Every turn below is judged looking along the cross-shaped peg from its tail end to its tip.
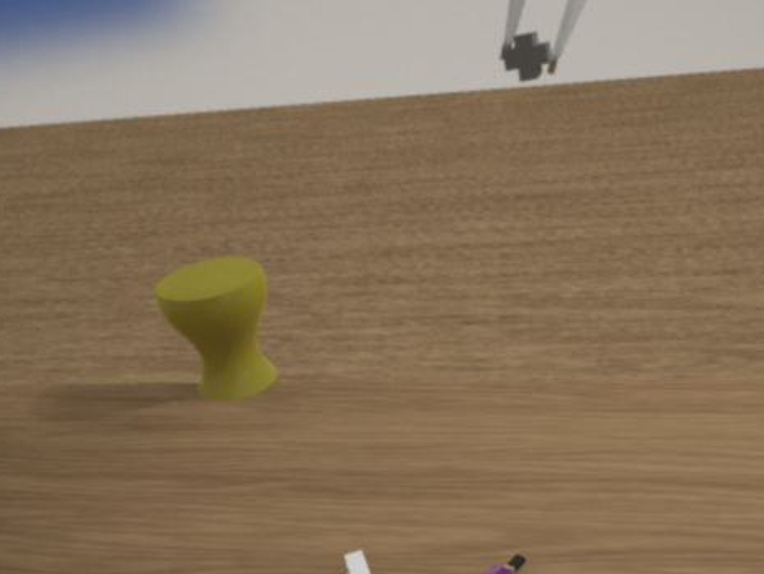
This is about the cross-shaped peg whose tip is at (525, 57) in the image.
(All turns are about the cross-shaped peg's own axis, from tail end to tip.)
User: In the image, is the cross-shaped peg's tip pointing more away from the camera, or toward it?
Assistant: Toward

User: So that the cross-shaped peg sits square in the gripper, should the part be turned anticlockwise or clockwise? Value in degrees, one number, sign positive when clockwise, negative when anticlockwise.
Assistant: -25

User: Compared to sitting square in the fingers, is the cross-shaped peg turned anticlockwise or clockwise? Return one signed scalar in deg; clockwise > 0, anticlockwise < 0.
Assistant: +25
